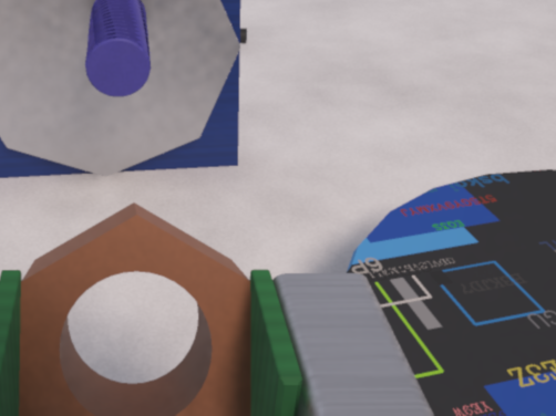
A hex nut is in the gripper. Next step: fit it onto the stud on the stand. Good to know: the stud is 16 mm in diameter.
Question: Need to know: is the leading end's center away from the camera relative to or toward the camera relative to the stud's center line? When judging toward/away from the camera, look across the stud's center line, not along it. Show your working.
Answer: Leading end at x=133, y=316, stud at x=118, y=69
Gap along the axis ≈ 84.7 mm
Pushed straight on, it lands at x=126, y=59
Its miss has a component of 9.7 px toward the camera
Scale that way ≈ 3.86 px/mm
Offset = 9.7 / 3.86 = 2.5 mm
Answer: toward
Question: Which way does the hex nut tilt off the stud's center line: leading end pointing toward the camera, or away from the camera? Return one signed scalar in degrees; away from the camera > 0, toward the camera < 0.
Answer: 29
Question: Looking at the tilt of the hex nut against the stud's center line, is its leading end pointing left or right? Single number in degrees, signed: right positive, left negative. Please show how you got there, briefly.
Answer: Leading end at x=133, y=316
10 mm back along its center line: x=135, y=339
If it were straight, that would be at x=134, y=378
The difference has a component of 0.8 px right
At about 8.57 px/mm, that's 0.8 / 8.57 = 0.1 mm
Its rear end leans asin(0.1 / 10) = 1° that way, so its leading end points left
Answer: -1
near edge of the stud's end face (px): x=117, y=40
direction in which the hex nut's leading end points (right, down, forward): [-0.04, 0.06, 1.00]
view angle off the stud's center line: 24°
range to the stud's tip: 17.1 cm
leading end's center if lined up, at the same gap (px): x=117, y=331
